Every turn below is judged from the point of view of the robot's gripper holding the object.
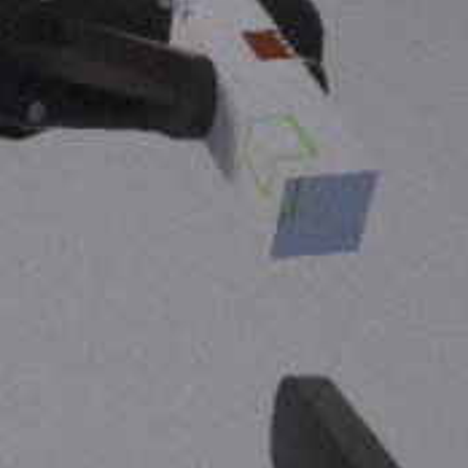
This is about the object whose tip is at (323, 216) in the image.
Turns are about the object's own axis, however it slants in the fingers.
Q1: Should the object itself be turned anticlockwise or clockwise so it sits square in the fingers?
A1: anticlockwise

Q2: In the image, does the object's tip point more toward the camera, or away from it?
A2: toward
